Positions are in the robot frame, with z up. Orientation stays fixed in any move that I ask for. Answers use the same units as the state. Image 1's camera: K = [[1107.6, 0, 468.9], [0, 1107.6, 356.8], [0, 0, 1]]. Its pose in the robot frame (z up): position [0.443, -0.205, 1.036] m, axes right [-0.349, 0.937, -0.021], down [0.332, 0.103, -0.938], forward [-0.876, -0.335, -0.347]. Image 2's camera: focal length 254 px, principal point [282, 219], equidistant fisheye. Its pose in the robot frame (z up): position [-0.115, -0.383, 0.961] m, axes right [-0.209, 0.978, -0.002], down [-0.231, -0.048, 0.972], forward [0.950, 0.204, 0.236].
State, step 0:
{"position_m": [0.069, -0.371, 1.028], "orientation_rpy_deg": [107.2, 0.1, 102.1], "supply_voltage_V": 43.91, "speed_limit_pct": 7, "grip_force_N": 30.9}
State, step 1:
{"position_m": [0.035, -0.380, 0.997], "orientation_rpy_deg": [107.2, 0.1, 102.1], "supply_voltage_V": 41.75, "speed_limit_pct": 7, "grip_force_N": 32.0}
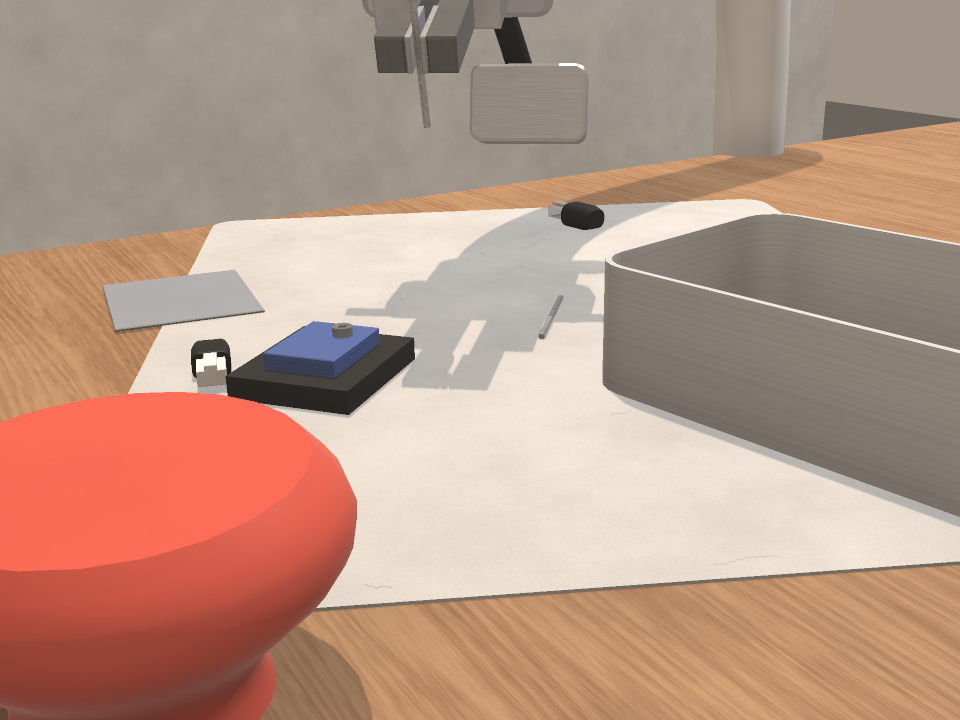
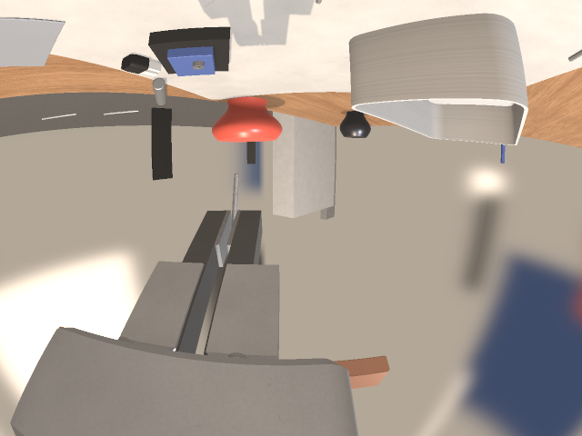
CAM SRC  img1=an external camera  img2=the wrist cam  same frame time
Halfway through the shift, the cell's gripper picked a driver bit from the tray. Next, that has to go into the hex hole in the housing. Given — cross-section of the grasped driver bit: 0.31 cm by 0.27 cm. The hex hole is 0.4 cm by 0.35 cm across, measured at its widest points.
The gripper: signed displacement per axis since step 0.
[-0.034, -0.009, -0.031]

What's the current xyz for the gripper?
[0.035, -0.380, 0.997]
